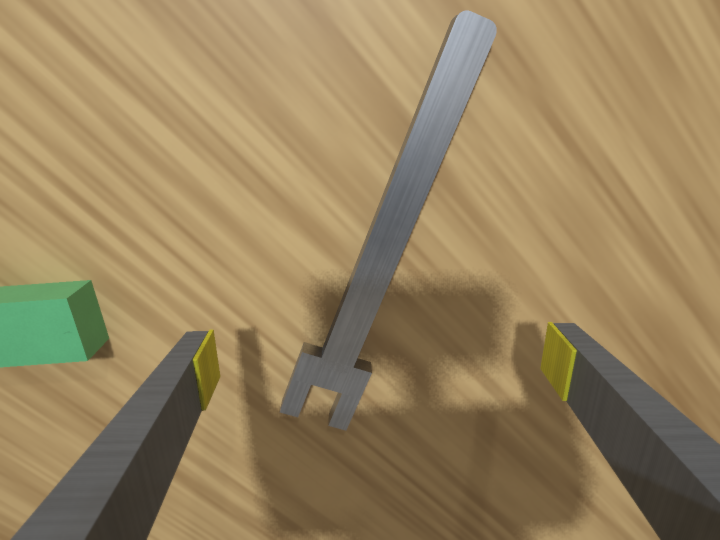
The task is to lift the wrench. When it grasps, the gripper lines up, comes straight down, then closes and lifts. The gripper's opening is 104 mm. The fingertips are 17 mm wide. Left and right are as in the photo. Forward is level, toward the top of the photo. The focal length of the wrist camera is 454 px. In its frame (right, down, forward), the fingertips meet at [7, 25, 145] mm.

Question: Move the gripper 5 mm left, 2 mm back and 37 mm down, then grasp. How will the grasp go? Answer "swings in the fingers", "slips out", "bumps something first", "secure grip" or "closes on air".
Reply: secure grip
